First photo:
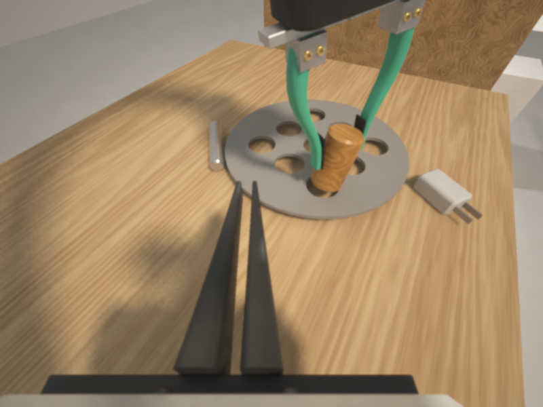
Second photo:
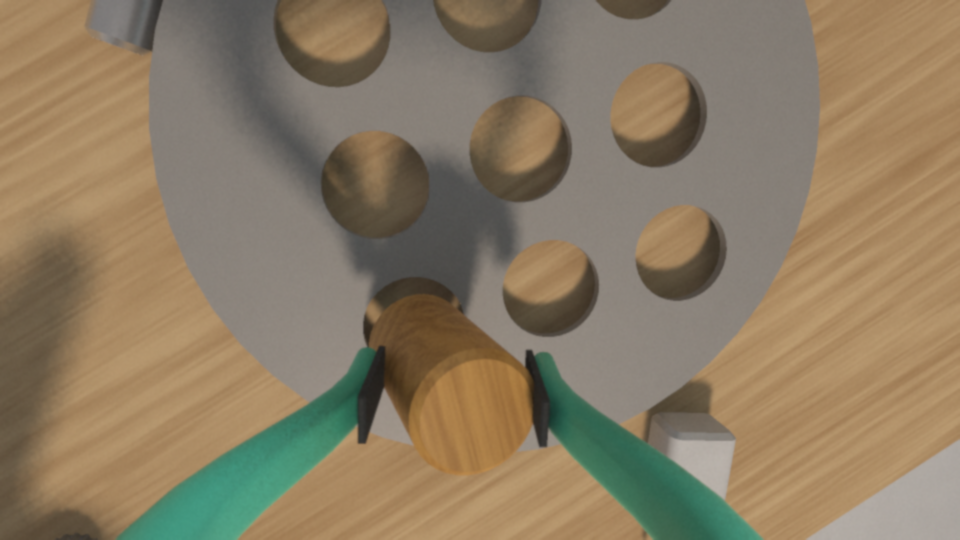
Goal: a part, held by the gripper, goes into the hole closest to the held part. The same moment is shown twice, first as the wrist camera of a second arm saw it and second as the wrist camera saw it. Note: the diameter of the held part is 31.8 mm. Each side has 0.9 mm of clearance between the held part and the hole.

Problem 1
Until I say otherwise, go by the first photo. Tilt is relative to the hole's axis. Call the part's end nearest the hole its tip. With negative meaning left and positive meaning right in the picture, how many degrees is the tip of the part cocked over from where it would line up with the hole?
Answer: -8°

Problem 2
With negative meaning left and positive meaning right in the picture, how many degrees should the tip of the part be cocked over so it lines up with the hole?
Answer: 8°

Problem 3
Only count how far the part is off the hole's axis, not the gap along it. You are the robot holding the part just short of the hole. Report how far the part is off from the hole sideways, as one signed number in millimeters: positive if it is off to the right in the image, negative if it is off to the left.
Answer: +2.3 mm

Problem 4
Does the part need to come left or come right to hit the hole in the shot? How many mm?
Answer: Left, 2.3 mm

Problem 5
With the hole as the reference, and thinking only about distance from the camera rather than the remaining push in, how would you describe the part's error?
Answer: Closer to the camera than the target

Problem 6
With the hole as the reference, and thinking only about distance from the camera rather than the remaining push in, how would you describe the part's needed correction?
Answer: Further from the camera

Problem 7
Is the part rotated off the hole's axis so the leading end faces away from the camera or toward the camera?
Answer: toward

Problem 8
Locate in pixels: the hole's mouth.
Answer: (322, 185)

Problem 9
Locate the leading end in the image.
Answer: (325, 182)

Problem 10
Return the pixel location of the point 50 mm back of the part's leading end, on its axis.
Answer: (344, 139)

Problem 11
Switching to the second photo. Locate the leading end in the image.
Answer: (417, 341)

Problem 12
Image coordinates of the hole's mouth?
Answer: (414, 326)

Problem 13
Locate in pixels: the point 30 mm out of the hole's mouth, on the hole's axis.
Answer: (420, 357)

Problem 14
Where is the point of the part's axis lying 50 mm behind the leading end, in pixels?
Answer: (468, 404)

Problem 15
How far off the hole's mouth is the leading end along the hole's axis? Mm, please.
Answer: 7.2 mm

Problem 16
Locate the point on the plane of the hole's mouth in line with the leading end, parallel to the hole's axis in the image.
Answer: (416, 334)

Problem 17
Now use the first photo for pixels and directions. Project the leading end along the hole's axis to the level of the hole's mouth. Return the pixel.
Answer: (324, 187)

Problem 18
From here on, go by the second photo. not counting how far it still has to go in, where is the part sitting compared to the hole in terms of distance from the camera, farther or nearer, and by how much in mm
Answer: farther, 2.7 mm

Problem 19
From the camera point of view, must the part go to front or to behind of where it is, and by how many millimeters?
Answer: To front, 2.7 mm

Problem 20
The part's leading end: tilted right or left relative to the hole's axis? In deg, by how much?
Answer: left, 11°

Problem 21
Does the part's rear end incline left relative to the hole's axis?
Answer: no
